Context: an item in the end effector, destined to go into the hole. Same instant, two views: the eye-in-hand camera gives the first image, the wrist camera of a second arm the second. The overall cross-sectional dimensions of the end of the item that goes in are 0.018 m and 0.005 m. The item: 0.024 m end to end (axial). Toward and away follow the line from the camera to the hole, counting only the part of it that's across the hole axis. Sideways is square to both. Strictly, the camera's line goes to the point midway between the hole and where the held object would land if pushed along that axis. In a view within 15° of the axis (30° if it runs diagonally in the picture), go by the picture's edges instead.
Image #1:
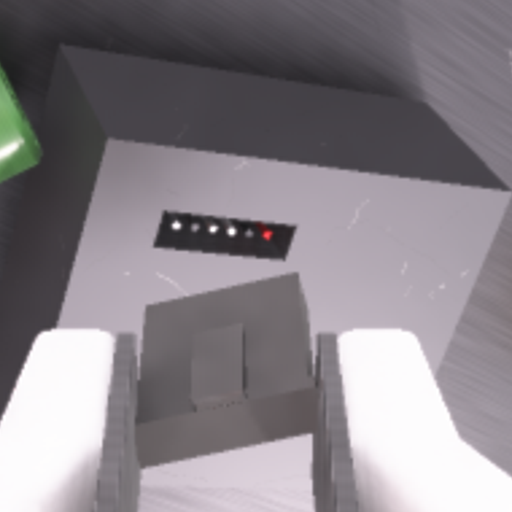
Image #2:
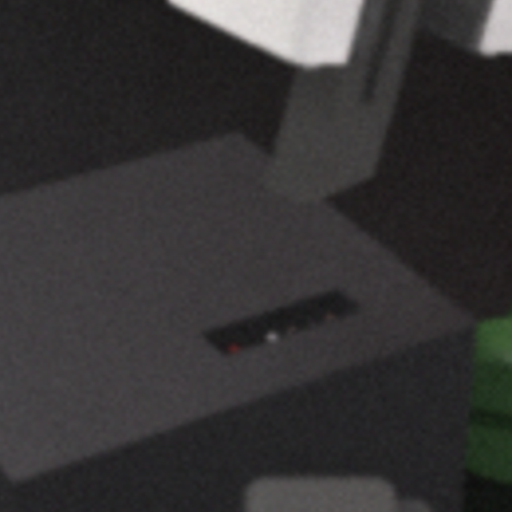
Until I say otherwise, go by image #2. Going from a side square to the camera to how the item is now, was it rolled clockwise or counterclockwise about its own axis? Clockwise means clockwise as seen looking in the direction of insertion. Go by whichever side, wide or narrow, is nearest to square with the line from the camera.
clockwise

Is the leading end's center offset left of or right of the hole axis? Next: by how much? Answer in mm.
right, 3.6 mm

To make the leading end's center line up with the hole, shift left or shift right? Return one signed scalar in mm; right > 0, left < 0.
-3.6

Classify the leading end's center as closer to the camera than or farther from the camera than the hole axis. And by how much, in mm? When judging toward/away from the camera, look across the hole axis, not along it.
farther, 3.2 mm

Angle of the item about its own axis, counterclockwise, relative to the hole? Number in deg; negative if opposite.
31

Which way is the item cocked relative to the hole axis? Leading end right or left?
left

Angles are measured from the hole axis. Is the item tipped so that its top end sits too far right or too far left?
right

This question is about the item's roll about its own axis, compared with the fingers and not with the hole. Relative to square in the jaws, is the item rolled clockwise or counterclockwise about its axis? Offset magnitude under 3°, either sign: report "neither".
counterclockwise

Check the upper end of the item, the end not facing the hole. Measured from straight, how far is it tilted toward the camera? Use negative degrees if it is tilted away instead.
-11°
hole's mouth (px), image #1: (226, 236)
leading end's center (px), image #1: (226, 305)
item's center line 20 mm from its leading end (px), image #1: (226, 406)
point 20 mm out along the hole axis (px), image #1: (278, 325)
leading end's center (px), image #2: (319, 184)
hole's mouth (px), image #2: (282, 321)
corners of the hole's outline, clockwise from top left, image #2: (198, 333), (338, 288), (364, 310), (223, 356)
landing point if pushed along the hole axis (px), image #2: (315, 306)
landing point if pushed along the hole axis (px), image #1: (189, 237)
